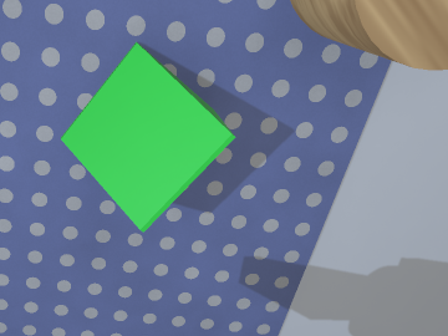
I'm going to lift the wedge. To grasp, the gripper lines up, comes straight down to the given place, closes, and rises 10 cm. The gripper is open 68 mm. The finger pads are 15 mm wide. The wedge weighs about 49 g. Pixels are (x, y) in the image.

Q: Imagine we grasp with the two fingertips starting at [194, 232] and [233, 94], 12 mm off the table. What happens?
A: It slips out as the fingers close.
